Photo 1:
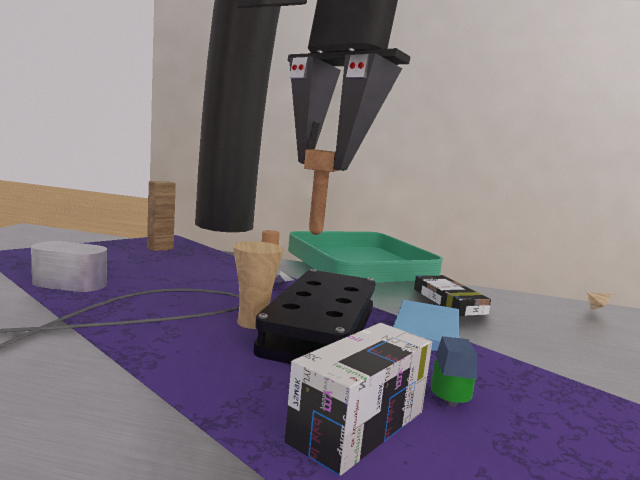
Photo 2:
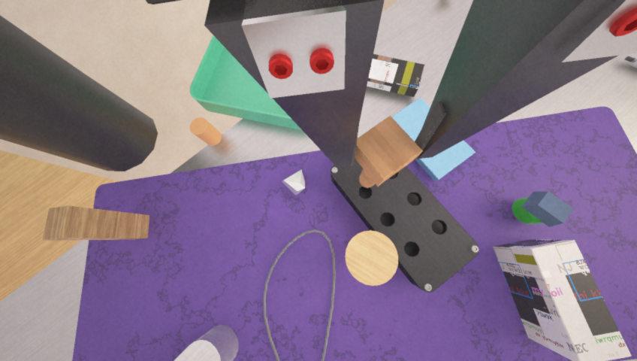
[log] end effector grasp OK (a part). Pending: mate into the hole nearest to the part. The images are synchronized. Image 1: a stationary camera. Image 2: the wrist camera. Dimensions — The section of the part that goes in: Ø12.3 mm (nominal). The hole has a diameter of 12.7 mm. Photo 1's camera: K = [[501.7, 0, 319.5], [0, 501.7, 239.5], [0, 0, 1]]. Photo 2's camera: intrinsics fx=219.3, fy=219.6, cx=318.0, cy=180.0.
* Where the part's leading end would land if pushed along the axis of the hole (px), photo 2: (360, 191)
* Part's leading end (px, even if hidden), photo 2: (366, 181)
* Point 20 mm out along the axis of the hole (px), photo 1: (316, 259)
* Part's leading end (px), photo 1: (315, 234)
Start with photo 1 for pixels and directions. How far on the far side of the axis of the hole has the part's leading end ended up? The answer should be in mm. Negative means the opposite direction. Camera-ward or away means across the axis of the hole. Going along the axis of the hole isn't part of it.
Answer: 3
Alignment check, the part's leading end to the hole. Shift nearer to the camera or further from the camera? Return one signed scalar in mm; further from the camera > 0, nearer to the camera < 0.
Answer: -3
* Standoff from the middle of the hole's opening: 41 mm
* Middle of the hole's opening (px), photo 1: (314, 282)
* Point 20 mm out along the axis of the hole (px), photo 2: (368, 187)
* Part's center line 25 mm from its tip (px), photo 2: (371, 172)
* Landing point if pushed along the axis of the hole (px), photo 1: (311, 281)
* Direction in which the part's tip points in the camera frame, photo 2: [0.07, 0.25, 0.97]
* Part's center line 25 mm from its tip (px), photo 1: (318, 204)
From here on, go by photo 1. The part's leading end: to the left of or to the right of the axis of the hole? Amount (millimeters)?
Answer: Left, 3 mm
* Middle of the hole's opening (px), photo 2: (365, 191)
